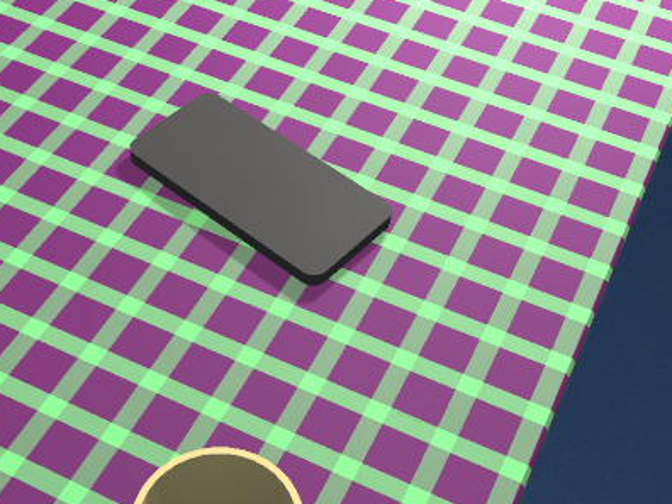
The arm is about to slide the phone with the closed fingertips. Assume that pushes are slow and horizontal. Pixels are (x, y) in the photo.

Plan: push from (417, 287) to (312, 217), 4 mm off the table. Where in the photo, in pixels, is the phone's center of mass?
(257, 182)

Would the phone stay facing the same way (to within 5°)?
Yes
